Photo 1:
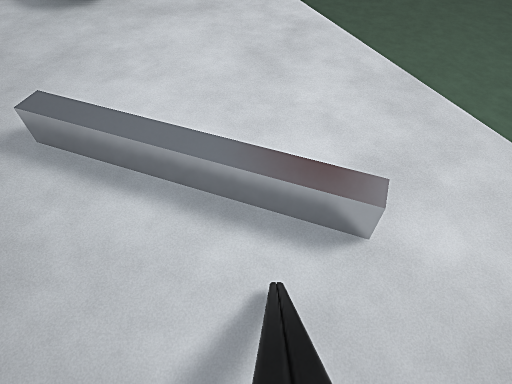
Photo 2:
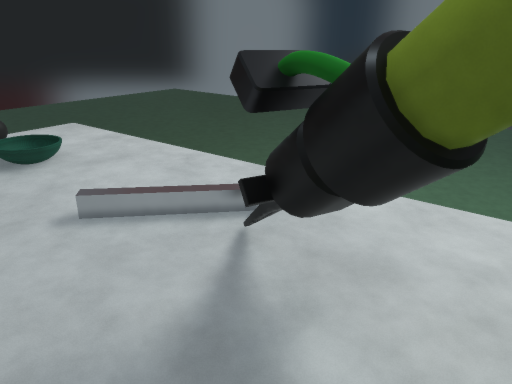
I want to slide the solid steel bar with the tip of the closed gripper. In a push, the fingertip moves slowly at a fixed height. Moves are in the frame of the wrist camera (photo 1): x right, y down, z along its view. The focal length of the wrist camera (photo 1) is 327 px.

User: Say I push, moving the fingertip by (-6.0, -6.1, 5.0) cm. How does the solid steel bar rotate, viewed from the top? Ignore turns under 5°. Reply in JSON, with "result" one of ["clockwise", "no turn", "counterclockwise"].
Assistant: {"result": "no turn"}

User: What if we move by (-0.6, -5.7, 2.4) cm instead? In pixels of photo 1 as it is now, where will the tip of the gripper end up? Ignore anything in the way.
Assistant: (262, 158)

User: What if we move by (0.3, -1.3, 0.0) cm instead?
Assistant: (283, 255)

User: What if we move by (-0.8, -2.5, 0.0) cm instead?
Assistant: (257, 226)

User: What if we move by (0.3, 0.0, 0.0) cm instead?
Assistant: (284, 286)
